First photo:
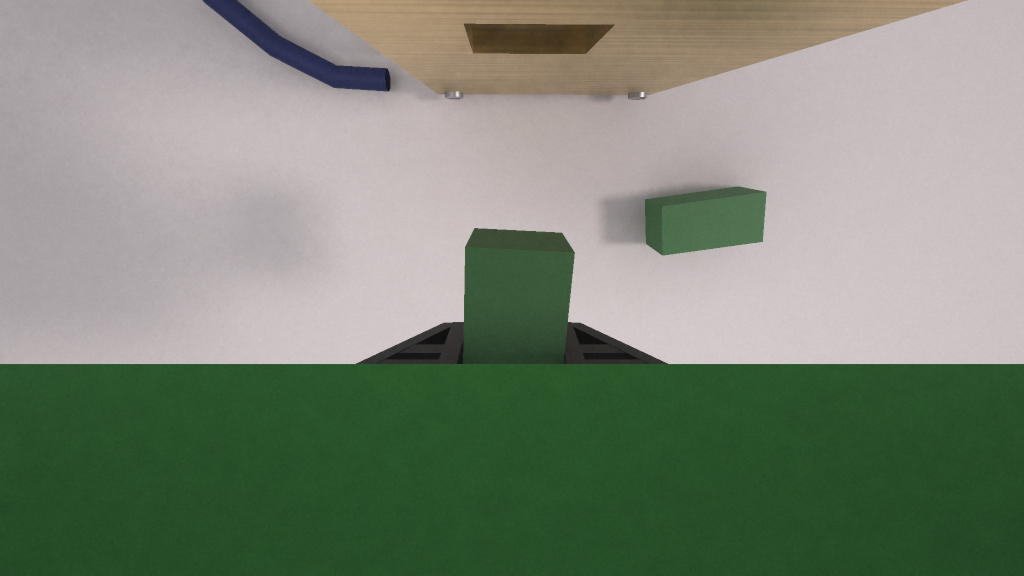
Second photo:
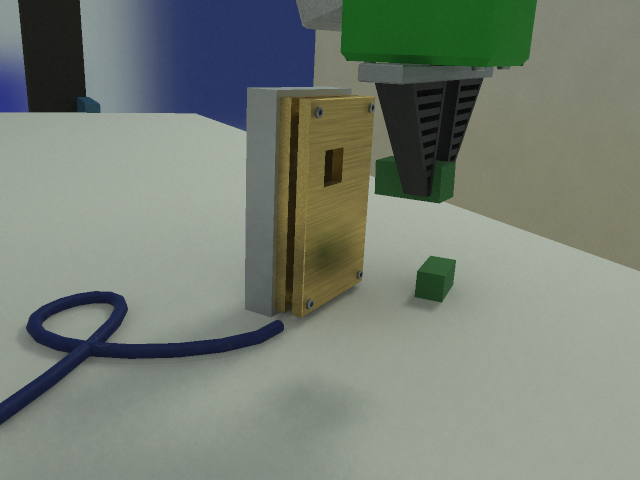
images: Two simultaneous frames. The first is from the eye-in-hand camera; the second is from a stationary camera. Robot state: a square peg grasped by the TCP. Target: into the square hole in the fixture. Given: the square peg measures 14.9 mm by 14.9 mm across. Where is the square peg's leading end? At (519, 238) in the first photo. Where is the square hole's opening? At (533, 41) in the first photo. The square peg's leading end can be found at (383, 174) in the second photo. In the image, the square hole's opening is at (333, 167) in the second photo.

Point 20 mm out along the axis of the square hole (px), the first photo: (531, 195)
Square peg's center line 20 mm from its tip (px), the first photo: (512, 356)
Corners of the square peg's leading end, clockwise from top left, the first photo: (474, 228), (562, 232), (574, 252), (465, 246)
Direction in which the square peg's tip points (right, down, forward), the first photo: [0.05, -0.95, -0.31]
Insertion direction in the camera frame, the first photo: [0.00, -0.94, -0.34]
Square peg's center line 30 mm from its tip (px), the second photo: (447, 182)
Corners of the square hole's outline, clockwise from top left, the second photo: (325, 150), (343, 147), (341, 182), (323, 187)
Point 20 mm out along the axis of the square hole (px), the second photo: (372, 172)
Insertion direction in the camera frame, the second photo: [-0.85, -0.19, 0.48]
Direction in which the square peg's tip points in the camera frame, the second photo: [-0.83, -0.17, 0.54]
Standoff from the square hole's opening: 26.5 mm
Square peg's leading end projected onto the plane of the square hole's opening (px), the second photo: (331, 166)
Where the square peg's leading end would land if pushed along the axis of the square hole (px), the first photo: (520, 40)
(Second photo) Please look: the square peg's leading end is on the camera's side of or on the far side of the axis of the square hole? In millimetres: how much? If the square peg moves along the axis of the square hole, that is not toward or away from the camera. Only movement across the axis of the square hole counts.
Camera's side, 1.8 mm
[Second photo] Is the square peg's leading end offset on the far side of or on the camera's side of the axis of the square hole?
Camera's side
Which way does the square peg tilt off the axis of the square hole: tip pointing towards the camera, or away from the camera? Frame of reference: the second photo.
Away
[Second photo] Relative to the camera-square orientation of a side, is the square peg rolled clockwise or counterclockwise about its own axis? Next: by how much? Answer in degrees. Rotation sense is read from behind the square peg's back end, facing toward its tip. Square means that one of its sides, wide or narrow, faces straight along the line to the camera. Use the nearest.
Counterclockwise, 12 degrees
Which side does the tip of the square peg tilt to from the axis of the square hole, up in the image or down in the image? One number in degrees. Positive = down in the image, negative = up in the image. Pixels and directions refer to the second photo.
1
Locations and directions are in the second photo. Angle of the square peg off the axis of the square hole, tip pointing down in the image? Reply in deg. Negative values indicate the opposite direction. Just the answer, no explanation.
1
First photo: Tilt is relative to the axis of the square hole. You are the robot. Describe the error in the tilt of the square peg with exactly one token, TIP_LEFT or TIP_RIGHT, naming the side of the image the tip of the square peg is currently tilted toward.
TIP_RIGHT
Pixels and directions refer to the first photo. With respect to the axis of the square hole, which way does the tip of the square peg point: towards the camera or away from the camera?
Away
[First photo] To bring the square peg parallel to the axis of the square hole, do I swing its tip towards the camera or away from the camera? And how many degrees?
Towards, 2 degrees
